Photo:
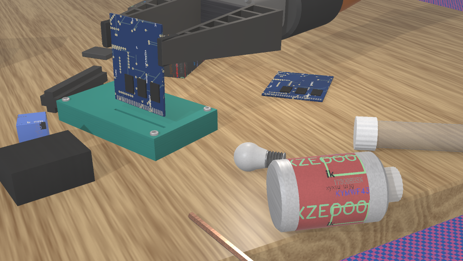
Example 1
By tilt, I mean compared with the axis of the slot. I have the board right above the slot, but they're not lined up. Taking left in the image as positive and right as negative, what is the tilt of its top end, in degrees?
-1.8°
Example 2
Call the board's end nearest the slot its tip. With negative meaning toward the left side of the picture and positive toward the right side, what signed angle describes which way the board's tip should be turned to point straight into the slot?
+1.8°
